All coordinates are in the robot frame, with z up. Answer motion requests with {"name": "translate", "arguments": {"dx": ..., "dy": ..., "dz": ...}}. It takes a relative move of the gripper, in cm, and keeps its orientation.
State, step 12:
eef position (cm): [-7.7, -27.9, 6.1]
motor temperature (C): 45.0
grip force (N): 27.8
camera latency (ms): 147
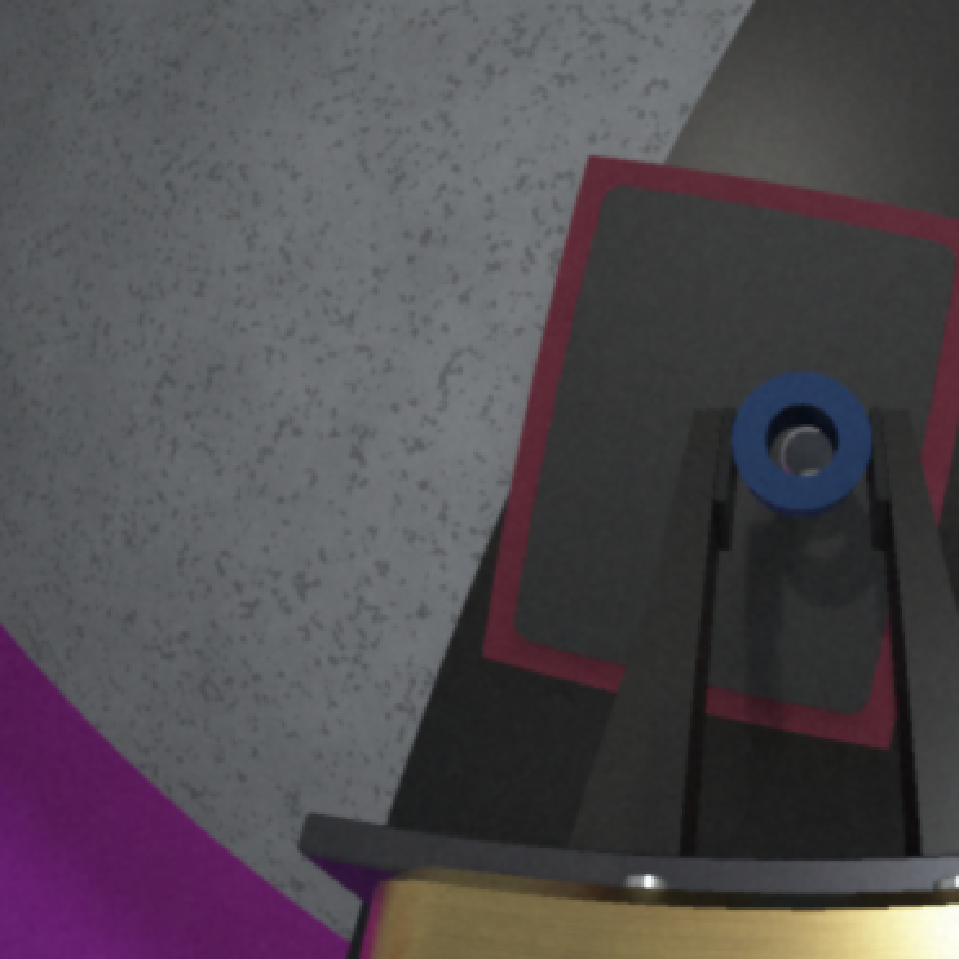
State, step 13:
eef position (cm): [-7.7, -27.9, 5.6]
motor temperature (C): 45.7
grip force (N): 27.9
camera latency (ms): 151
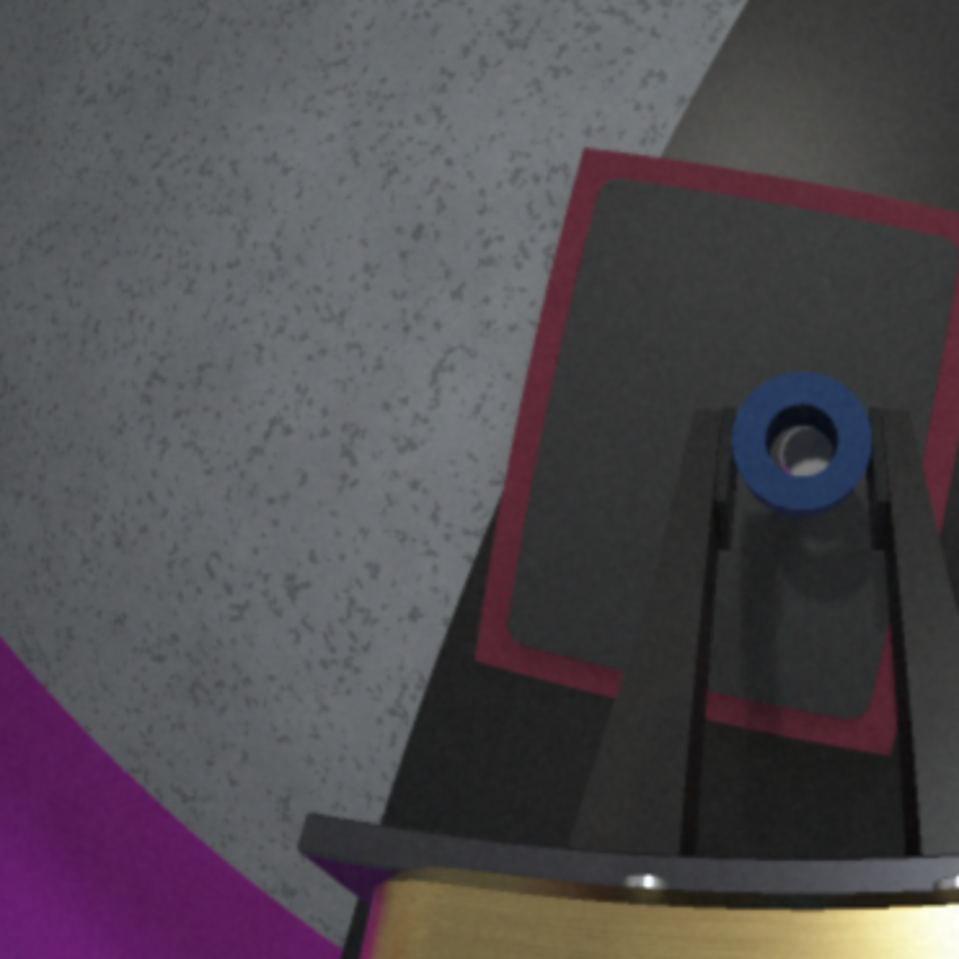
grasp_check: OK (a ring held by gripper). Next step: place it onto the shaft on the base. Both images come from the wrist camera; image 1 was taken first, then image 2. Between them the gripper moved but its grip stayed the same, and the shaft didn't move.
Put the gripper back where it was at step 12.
{"name": "translate", "arguments": {"dx": 0.0, "dy": 0.0, "dz": 0.5}}
